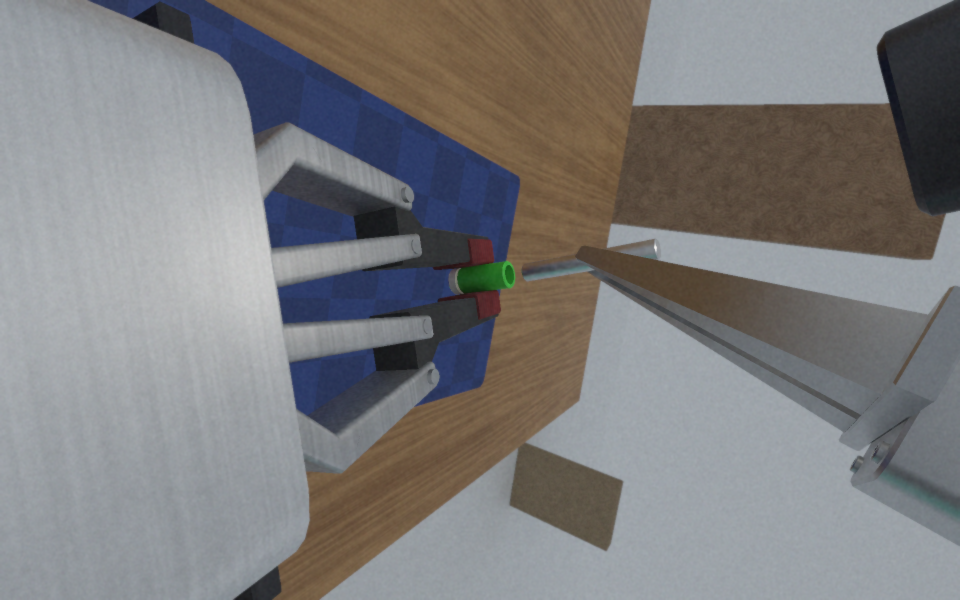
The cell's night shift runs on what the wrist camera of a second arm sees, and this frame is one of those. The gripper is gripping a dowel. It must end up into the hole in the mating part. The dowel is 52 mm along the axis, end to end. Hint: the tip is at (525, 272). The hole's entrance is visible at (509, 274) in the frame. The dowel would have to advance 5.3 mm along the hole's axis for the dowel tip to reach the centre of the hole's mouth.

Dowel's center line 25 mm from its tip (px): (584, 262)
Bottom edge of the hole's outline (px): (510, 284)
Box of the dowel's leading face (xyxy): [521, 264, 529, 280]
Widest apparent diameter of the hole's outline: 20 px
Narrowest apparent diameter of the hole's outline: 9 px
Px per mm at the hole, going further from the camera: 1.1
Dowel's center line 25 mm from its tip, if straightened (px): (586, 264)
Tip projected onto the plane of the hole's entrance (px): (513, 274)
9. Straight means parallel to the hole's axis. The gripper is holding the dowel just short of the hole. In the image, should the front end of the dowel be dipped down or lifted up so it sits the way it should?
up
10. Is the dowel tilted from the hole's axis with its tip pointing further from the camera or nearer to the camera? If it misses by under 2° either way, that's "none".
Further
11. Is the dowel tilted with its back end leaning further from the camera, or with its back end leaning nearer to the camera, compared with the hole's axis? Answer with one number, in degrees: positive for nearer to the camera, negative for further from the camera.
+3.5
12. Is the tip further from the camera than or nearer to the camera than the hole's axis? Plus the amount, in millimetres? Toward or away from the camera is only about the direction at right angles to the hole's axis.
Further, 4 mm
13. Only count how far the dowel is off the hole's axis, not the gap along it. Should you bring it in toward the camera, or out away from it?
In toward the camera
